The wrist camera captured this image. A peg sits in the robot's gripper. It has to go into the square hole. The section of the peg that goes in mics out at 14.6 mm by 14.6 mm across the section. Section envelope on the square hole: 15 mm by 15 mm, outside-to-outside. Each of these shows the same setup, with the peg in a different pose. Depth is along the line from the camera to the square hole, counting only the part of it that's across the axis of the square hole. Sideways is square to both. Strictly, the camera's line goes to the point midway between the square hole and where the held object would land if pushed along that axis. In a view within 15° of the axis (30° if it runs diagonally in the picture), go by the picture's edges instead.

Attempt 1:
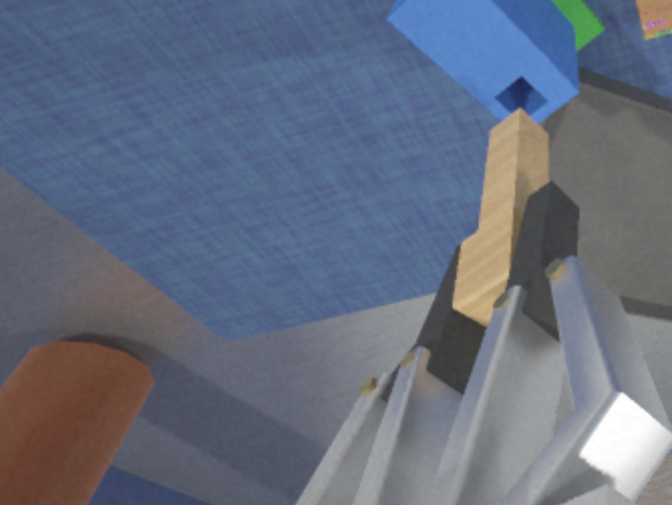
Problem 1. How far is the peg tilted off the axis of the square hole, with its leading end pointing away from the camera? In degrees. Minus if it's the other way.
0.0

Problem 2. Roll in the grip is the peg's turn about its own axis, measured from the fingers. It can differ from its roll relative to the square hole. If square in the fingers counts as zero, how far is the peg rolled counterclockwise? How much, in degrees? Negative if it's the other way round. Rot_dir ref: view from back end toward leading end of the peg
0.0

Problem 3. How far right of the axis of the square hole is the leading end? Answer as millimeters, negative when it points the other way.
0

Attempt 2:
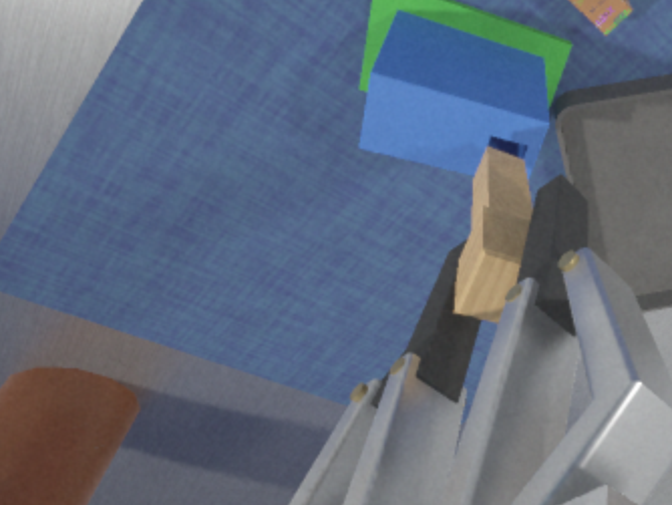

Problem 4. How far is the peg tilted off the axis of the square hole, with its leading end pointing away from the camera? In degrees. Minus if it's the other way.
12.1

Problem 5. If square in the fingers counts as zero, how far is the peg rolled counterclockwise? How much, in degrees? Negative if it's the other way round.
24.2

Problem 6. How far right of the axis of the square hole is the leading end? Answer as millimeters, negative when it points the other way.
-2

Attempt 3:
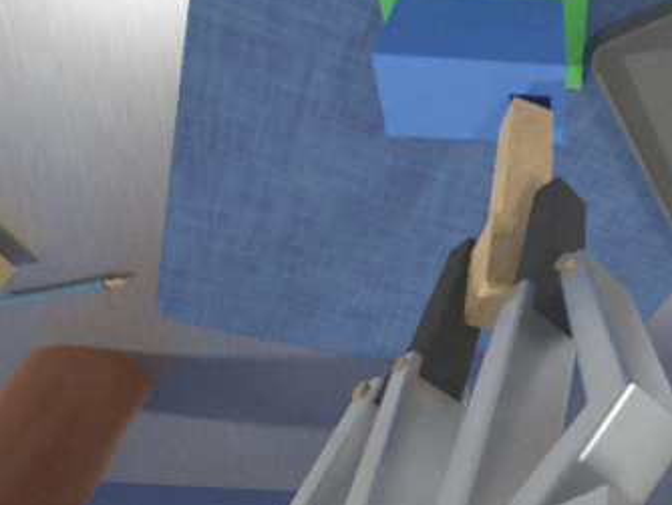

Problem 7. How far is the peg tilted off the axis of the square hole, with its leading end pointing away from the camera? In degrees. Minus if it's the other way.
-5.2

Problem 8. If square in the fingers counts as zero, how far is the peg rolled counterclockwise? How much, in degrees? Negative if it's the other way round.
25.3

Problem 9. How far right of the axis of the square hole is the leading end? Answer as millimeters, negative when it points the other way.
-1

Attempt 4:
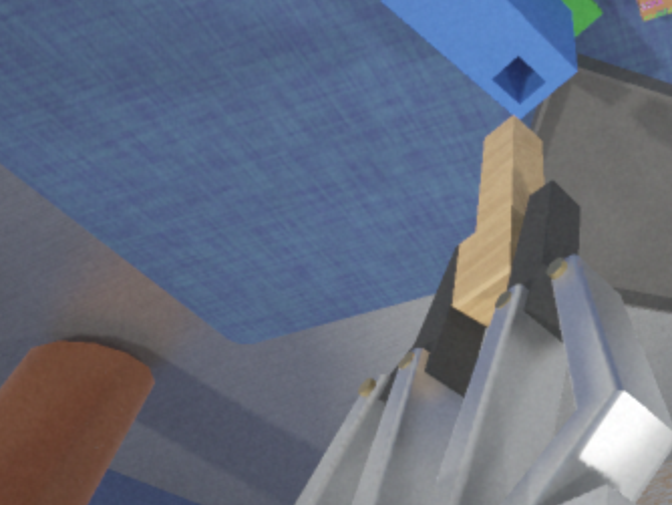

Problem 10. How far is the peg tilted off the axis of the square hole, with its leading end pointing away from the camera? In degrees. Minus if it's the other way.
1.6

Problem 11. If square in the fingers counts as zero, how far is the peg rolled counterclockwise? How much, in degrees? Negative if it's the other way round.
0.0

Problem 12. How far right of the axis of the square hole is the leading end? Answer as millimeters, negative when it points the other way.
-1

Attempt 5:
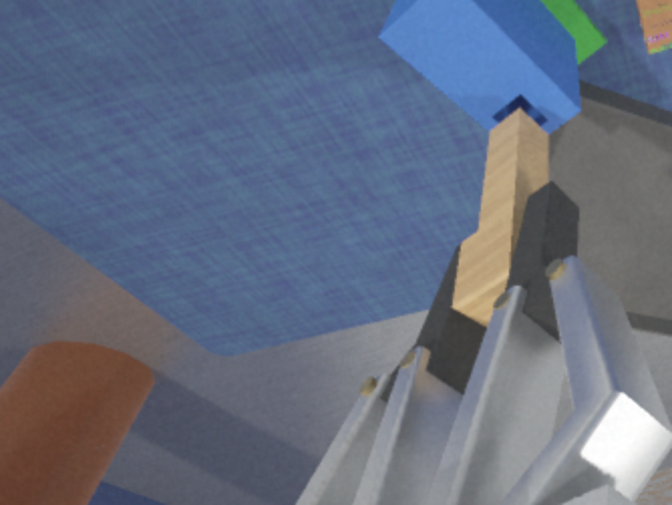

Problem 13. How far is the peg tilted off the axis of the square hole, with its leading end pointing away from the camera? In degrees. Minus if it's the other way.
0.2

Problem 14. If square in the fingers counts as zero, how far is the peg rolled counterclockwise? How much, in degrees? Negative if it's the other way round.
0.0

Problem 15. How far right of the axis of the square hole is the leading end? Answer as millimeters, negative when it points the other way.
0

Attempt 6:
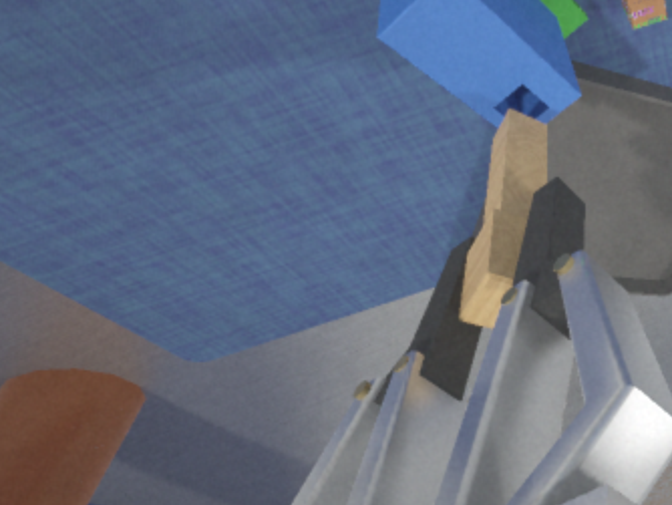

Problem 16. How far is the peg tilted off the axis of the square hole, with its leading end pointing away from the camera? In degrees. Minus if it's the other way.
5.3

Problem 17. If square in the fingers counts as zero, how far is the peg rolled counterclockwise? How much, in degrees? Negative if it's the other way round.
21.6

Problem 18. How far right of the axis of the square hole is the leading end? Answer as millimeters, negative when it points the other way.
-2

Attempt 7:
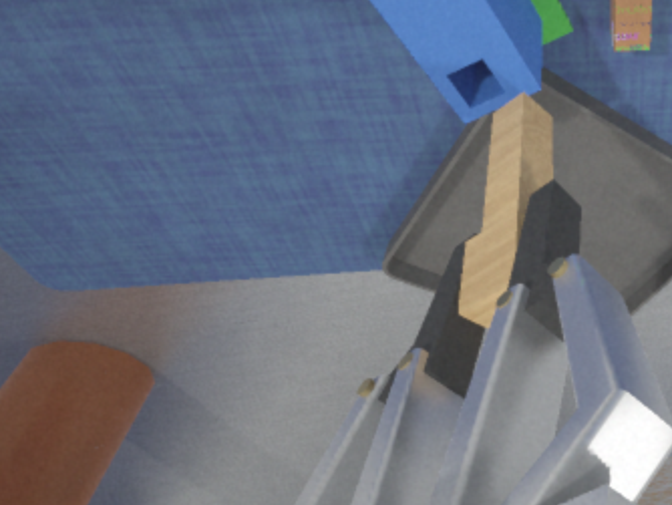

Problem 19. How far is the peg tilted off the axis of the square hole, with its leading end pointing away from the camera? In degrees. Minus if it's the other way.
-7.2

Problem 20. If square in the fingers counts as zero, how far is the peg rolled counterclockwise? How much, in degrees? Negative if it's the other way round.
0.2

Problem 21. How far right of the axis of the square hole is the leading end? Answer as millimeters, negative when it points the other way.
17

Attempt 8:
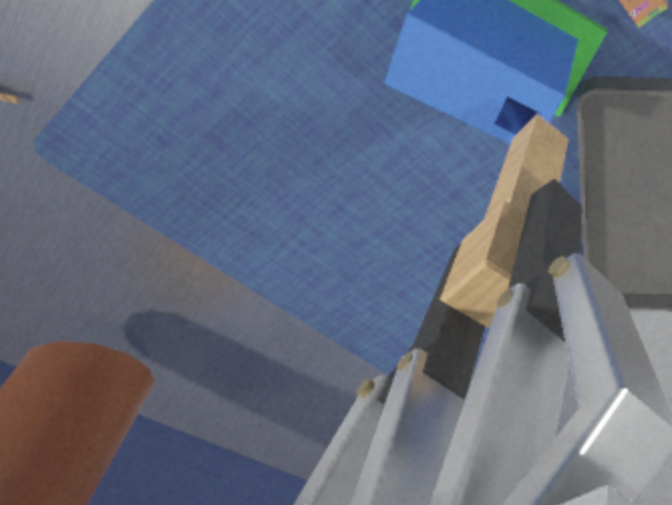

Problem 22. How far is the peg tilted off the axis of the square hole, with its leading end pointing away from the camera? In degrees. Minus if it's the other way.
0.0

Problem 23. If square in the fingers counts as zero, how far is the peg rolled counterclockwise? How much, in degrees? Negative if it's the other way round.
8.3

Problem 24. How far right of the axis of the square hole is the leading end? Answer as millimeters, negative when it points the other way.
11
